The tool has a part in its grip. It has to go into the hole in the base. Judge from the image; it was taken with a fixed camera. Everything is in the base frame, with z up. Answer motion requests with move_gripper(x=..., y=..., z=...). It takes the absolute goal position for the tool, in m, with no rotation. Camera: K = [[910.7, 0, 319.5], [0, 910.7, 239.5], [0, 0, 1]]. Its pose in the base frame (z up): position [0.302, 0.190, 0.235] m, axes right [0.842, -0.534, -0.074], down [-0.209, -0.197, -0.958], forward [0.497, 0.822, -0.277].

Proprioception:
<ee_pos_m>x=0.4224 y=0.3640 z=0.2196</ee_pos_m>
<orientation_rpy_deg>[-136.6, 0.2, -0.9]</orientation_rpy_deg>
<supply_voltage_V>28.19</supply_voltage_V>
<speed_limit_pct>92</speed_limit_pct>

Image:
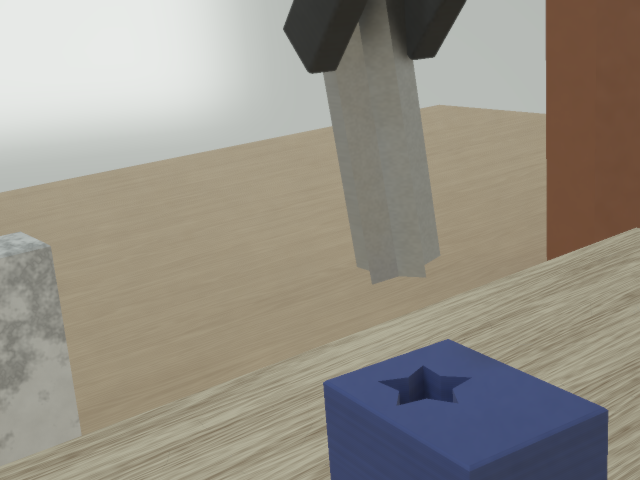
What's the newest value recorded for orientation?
[-136.6, 0.2, -0.9]
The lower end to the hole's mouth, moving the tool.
move_gripper(x=0.4269, y=0.3613, z=0.1867)
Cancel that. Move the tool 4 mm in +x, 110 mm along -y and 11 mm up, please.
move_gripper(x=0.4264, y=0.2540, z=0.2306)
